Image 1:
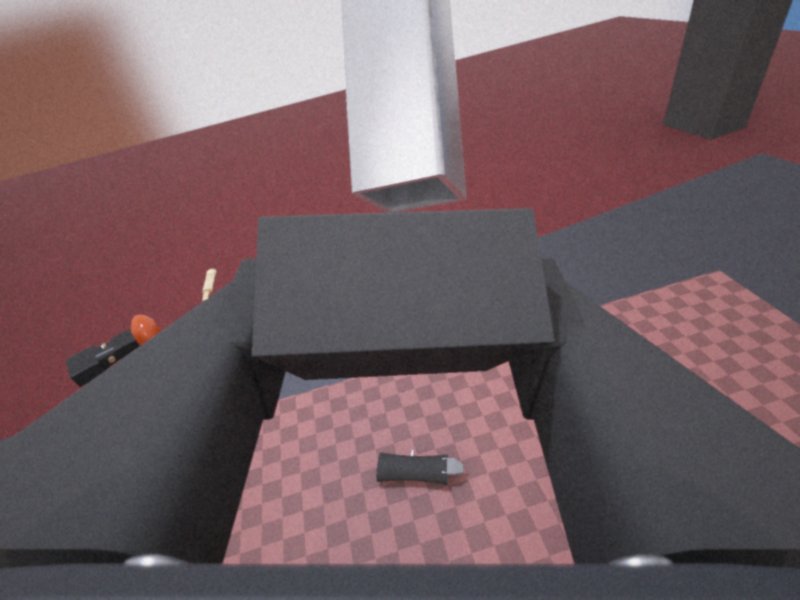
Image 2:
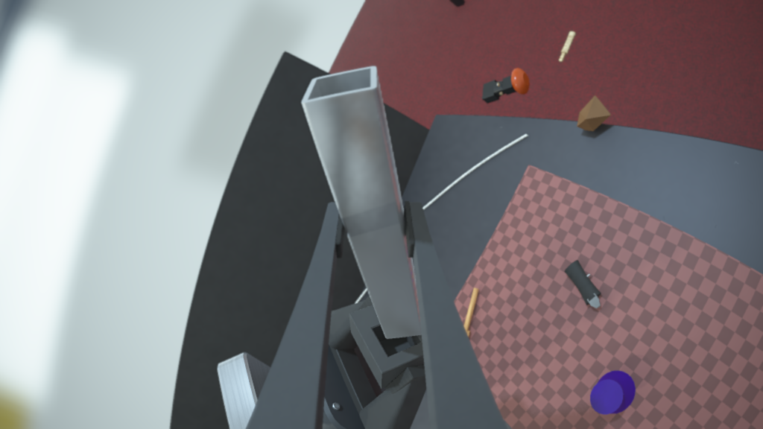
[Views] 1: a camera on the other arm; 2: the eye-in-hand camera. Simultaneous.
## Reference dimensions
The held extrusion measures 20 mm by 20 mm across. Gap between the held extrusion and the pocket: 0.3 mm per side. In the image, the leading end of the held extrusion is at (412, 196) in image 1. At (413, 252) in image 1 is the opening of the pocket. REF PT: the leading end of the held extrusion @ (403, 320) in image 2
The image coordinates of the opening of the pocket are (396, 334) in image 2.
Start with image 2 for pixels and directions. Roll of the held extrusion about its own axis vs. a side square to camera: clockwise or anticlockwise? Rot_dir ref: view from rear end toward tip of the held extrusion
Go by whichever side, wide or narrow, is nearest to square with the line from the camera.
Clockwise
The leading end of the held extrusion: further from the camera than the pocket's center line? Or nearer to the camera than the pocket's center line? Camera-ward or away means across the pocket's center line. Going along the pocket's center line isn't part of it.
Further
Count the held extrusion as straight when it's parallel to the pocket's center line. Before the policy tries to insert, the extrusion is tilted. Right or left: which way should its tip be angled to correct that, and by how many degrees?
Left, 10 degrees
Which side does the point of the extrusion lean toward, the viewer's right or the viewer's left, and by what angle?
The viewer's right, 10°
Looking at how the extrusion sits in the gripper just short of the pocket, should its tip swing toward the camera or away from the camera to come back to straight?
Its tip should swing 5° toward the camera.
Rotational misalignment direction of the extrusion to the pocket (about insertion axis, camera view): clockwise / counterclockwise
clockwise
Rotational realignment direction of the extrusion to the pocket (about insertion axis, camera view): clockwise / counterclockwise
counterclockwise
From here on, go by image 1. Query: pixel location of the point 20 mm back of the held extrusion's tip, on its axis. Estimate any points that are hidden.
(405, 108)
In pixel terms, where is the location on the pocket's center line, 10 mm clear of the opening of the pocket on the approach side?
(410, 207)
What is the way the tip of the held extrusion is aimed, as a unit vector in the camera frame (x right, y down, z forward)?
[0.07, 0.99, -0.09]
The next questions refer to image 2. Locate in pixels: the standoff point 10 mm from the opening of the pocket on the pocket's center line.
(397, 325)
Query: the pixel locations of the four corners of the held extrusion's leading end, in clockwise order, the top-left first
(384, 307), (420, 302), (423, 334), (385, 339)
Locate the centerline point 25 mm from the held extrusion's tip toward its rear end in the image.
(396, 295)
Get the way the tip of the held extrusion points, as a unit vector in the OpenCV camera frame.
[0.18, 0.73, 0.66]
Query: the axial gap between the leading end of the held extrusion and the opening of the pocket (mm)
14.3 mm
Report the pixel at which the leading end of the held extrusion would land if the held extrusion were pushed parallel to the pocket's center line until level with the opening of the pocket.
(401, 334)
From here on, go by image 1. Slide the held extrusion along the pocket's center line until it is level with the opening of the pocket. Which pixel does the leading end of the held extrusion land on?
(416, 257)
